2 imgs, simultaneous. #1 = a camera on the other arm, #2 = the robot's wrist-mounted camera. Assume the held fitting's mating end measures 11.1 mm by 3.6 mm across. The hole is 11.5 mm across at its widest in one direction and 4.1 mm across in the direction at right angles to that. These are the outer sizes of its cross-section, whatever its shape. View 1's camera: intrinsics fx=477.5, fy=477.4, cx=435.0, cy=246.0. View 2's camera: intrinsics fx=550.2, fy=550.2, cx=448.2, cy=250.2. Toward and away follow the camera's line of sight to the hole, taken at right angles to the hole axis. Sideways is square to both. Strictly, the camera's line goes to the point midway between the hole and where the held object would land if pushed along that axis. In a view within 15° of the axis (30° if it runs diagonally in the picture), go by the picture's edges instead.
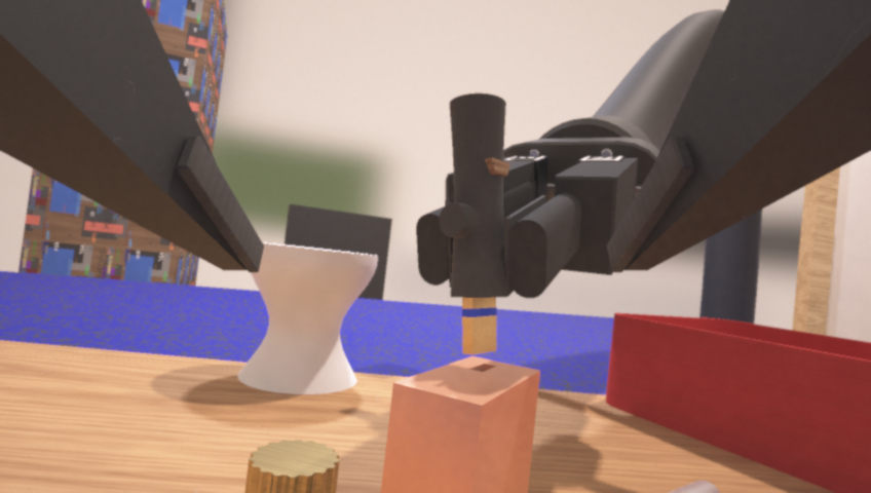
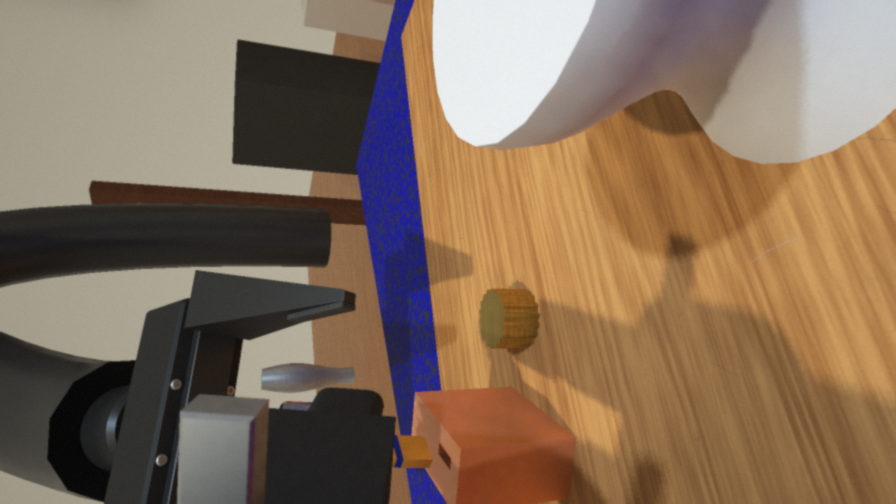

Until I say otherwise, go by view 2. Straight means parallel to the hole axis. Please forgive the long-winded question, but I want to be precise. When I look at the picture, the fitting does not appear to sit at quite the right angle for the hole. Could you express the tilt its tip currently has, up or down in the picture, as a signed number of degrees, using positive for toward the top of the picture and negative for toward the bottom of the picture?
-7°
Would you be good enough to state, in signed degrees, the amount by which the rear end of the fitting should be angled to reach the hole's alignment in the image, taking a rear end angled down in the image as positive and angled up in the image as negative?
+7°
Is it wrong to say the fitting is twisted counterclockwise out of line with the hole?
Yes
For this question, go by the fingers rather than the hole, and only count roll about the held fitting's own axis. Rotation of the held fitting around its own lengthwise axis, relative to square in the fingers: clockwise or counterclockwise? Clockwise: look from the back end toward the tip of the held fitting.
clockwise
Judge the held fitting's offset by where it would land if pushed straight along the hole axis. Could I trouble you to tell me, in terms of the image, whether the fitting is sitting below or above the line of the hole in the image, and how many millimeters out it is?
Above, 1.9 mm
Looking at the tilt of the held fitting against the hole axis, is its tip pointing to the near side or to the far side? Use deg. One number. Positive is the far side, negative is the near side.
3
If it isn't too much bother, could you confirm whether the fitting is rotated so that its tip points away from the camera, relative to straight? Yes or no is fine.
Yes
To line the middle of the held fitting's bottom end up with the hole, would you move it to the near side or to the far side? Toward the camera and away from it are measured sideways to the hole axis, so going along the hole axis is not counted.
near side
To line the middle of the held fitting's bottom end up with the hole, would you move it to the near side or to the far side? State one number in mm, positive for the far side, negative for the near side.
-3.2
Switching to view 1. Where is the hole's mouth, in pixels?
[483, 367]
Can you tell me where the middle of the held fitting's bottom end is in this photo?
[480, 352]
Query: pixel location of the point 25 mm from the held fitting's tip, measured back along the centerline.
[479, 264]
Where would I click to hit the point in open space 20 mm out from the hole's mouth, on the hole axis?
[490, 299]
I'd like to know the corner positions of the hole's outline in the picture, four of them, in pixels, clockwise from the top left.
[469, 369], [484, 363], [496, 366], [482, 372]
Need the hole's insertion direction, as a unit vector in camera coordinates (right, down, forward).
[-0.11, 0.99, -0.03]
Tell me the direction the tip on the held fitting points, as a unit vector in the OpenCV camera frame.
[0.00, 1.00, -0.08]
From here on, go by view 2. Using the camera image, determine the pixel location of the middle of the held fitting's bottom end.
[427, 451]
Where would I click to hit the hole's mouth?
[444, 456]
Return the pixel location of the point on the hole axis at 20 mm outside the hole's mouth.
[387, 462]
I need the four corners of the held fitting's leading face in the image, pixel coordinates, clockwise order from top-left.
[425, 437], [432, 459], [429, 467], [422, 444]
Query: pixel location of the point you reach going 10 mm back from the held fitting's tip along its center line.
[399, 451]
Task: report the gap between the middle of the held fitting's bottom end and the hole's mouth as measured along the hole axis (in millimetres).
4.9
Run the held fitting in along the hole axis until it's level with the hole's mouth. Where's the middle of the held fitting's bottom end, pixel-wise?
[440, 450]
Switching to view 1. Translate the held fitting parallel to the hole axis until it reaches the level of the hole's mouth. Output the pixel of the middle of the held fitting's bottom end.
[478, 369]
